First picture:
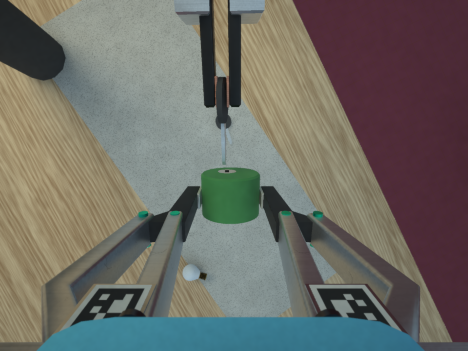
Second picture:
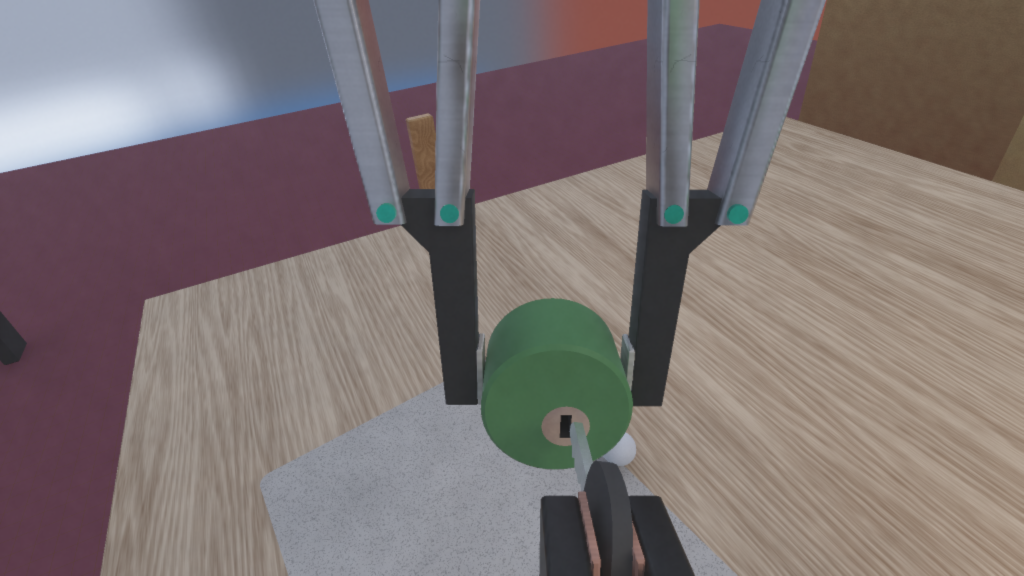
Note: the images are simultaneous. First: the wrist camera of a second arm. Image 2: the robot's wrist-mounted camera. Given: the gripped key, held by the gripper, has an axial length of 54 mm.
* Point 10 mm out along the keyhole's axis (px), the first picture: [226, 156]
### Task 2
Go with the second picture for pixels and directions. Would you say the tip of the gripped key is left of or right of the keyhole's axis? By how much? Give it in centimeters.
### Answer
0.22 cm right
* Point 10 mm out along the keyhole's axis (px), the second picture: [568, 452]
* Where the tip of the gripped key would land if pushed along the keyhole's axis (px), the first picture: [224, 172]
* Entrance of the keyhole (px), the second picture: [565, 426]
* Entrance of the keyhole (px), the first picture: [227, 171]
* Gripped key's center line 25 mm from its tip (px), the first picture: [223, 126]
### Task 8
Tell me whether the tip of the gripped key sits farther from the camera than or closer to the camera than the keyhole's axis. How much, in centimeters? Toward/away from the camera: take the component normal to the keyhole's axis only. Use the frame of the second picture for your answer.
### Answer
0.36 cm closer
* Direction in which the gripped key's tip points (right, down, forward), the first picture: [0.02, 0.92, 0.39]
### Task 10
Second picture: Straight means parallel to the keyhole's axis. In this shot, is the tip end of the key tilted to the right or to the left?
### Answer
It's tilted to the left.
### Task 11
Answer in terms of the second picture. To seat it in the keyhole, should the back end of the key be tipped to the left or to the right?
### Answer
left
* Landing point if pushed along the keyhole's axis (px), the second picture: [572, 414]
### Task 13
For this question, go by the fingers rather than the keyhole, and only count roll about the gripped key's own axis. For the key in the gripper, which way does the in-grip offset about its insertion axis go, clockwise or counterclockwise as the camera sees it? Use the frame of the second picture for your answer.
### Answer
clockwise
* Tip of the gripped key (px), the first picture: [224, 164]
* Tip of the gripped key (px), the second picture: [574, 428]
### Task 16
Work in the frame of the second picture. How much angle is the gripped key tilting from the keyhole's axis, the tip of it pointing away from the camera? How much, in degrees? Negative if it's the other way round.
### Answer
9
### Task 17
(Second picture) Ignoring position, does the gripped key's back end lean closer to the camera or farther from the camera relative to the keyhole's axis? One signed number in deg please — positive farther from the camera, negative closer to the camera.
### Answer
-9
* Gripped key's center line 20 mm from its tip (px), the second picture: [585, 475]
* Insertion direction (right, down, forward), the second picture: [0.02, -0.40, 0.92]
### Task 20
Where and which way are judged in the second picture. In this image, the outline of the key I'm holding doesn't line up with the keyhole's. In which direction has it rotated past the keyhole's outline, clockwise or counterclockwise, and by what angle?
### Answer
Clockwise, 7°.
